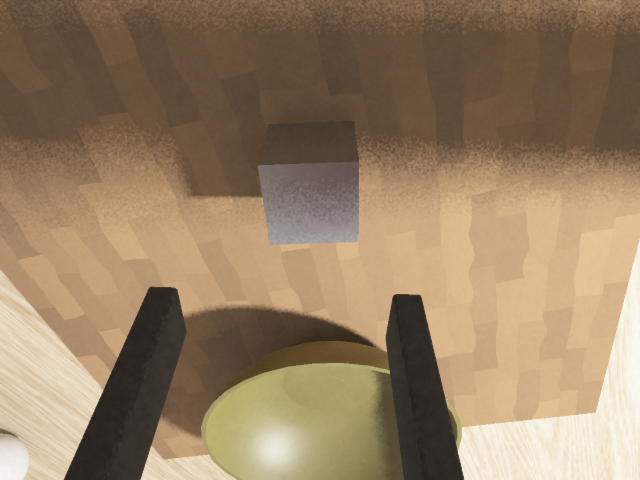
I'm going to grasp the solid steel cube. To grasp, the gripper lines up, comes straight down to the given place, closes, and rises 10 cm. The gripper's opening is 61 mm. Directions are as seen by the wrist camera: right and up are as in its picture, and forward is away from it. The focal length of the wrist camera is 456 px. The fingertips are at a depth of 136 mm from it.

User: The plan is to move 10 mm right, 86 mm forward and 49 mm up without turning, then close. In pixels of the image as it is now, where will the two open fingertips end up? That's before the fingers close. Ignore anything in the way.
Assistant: (257, 181) and (382, 185)

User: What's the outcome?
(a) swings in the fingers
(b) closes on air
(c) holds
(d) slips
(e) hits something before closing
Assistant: c

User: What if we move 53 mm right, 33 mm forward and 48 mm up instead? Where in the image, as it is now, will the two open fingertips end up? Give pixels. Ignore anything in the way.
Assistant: (354, 165) and (518, 171)

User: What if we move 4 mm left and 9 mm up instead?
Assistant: (171, 279) and (376, 285)

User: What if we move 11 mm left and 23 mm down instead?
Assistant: (144, 386) and (350, 392)

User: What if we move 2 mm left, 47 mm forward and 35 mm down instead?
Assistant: (214, 379) and (366, 384)

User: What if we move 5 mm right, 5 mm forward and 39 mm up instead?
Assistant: (204, 180) and (402, 187)

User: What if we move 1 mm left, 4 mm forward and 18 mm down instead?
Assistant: (184, 365) and (384, 371)

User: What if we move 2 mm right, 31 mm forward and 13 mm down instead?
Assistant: (213, 332) and (380, 337)

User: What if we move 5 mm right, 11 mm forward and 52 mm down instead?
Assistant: (210, 468) and (400, 472)
